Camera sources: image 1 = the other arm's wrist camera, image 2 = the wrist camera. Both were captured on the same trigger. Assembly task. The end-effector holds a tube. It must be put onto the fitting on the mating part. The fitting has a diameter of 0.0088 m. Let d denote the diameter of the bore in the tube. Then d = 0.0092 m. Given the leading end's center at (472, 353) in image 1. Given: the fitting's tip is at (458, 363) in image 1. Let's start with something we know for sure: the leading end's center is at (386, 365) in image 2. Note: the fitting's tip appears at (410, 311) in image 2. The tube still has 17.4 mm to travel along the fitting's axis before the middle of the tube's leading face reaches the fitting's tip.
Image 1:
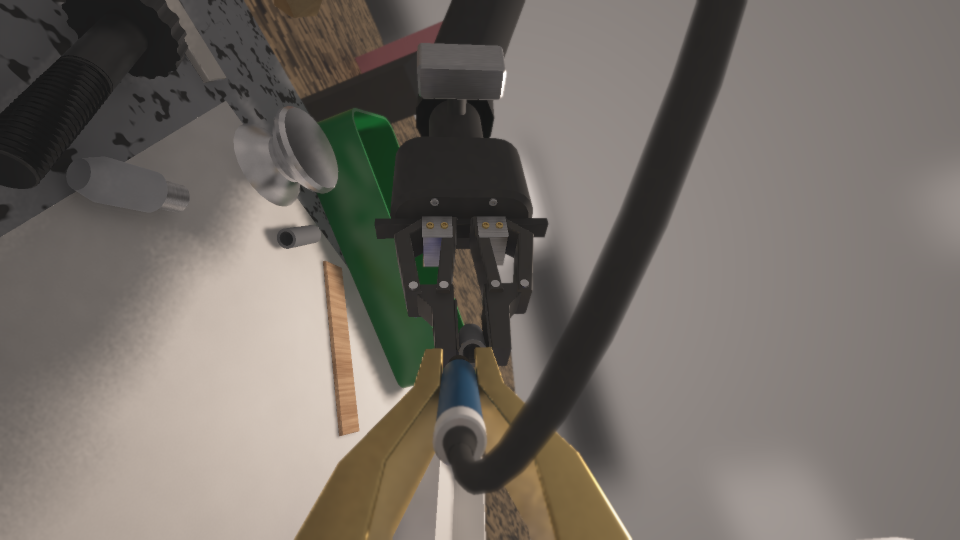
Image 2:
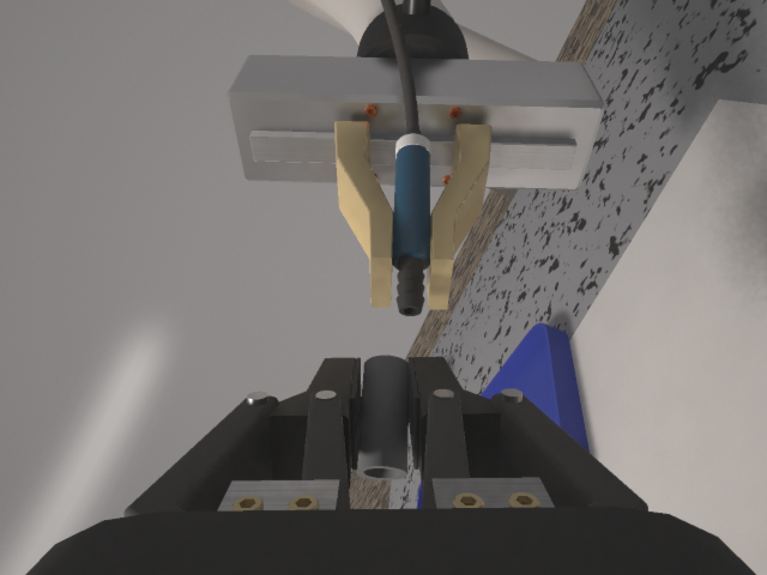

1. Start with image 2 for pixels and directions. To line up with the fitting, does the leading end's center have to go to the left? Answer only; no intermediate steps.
No
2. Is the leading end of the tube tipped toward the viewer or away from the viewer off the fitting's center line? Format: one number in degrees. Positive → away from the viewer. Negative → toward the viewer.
4
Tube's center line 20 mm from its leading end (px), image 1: (471, 340)
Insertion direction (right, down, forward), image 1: [0.06, 0.03, -1.00]
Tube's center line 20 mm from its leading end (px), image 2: (383, 433)
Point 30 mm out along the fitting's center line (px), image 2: (408, 408)
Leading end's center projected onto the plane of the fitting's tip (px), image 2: (389, 311)
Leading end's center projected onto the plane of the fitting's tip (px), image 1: (474, 363)
